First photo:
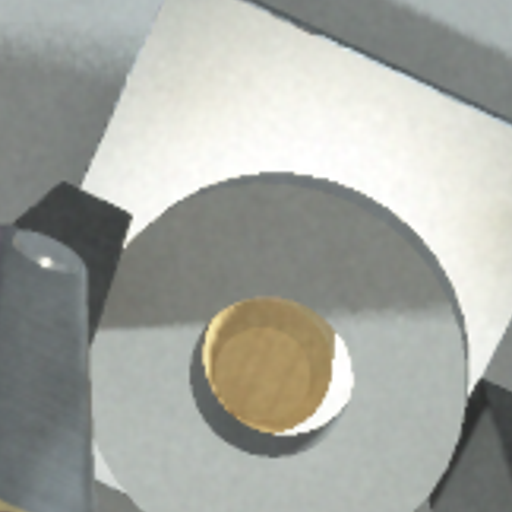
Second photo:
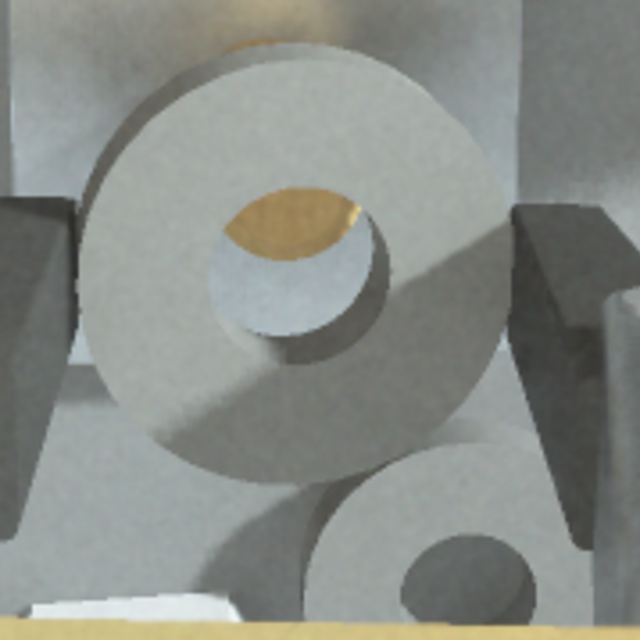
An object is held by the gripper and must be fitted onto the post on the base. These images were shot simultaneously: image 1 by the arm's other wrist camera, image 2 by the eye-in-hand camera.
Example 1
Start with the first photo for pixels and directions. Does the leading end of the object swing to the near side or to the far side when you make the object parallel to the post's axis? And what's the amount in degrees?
near side, 1.0°

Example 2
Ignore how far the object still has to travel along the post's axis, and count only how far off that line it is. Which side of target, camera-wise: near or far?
Near.

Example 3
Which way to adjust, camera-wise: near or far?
Far.
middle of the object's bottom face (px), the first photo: (281, 357)
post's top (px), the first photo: (262, 374)
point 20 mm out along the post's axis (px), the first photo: (243, 454)
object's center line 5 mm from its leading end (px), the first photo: (272, 373)
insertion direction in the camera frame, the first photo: [0.08, -0.17, 0.98]
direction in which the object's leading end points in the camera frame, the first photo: [0.16, -0.14, 0.98]
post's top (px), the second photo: (288, 192)
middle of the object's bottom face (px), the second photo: (285, 250)
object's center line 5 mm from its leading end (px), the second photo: (296, 271)
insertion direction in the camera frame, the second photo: [-0.05, -0.20, 0.98]
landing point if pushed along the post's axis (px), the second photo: (281, 233)
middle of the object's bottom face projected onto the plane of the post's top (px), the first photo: (284, 343)

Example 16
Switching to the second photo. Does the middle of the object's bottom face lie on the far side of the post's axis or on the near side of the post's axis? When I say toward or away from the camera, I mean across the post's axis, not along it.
far side

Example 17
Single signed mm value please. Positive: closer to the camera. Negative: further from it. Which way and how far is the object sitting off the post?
-3.0
